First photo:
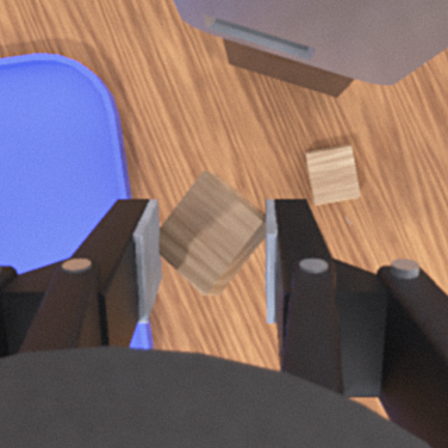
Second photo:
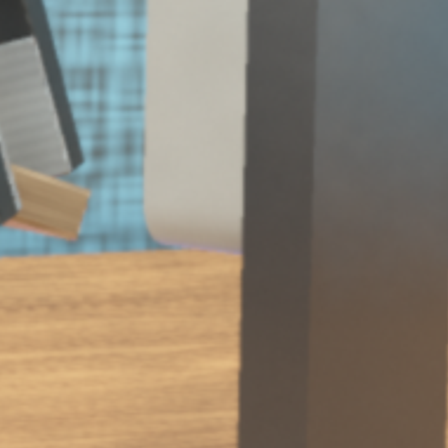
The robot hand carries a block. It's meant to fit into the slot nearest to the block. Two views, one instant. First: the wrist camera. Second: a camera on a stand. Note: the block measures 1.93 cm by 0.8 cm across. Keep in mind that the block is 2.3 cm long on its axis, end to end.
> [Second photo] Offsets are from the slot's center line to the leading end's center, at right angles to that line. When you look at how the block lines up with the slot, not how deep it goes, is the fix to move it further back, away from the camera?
Yes

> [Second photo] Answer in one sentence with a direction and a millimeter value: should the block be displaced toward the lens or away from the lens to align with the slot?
It should be displaced 2.6 mm away from the lens.

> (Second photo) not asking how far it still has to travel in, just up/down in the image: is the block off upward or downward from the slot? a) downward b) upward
a

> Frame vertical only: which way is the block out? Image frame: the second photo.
Toward the bottom

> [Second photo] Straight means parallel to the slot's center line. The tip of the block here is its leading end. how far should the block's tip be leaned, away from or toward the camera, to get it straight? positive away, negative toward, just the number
+21°

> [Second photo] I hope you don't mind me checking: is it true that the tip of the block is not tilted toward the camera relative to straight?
No
